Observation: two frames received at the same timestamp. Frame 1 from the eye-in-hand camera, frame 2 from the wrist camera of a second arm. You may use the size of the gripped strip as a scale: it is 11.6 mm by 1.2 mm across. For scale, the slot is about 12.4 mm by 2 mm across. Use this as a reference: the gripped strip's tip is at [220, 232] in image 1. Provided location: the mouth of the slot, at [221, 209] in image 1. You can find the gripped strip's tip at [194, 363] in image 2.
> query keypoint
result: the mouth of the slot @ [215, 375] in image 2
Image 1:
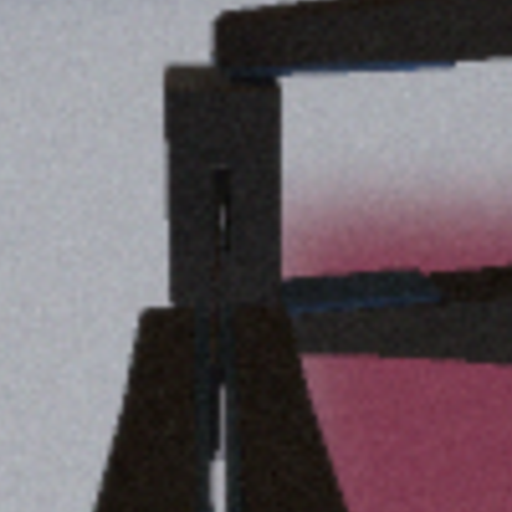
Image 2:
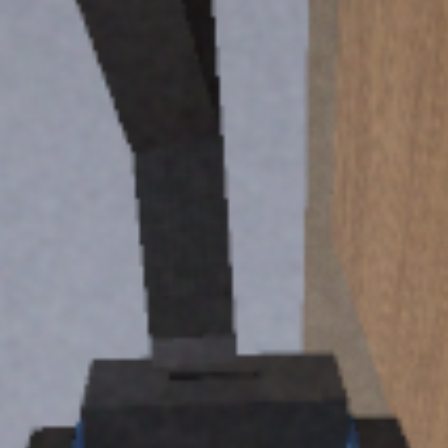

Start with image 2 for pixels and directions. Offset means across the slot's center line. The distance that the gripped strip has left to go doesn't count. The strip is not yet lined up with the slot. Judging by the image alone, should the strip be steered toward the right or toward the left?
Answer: Toward the right
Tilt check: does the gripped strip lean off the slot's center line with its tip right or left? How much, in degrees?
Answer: right, 2°
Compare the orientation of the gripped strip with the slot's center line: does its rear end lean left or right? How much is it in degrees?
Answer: left, 2°
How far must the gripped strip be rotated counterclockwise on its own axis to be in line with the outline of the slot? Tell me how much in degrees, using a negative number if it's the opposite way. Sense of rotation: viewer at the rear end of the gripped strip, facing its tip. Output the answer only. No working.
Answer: -1
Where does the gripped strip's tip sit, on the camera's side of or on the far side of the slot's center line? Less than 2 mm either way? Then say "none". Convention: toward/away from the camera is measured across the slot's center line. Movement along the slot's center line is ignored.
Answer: none
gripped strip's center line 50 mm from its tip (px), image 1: [213, 410]
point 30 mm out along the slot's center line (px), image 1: [226, 292]
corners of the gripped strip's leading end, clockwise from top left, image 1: [214, 193], [223, 192], [225, 270], [217, 270]
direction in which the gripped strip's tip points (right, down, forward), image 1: [0.06, -0.53, 0.85]
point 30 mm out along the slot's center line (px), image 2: [207, 159]
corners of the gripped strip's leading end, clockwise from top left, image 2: [152, 365], [236, 359], [237, 362], [151, 368]
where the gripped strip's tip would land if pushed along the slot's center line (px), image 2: [195, 375]
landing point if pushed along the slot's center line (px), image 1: [220, 228]
